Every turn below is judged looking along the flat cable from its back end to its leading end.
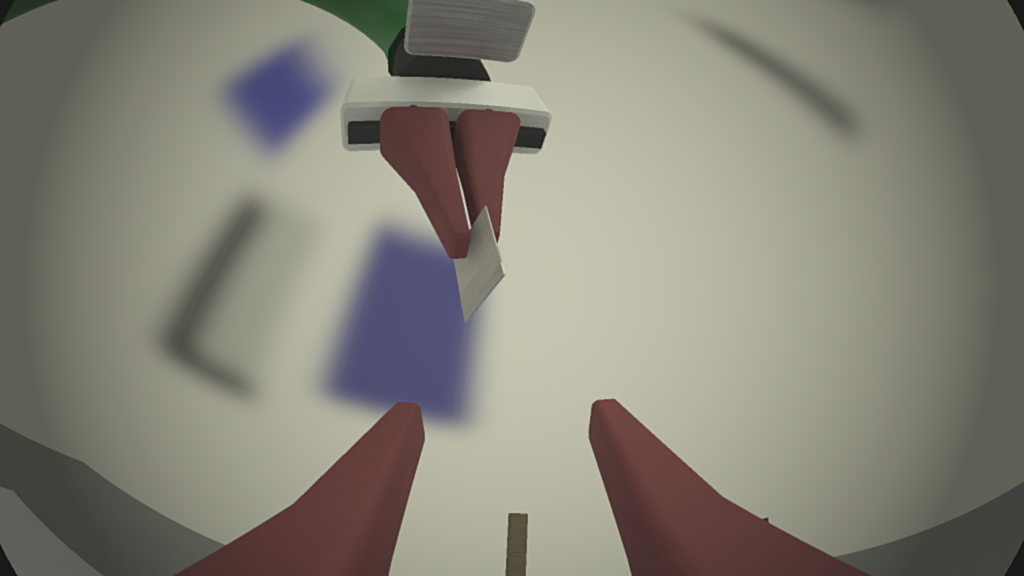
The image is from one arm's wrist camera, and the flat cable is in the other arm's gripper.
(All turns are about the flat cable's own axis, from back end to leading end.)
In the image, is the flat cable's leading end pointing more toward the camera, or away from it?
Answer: toward

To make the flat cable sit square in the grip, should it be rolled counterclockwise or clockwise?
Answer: clockwise
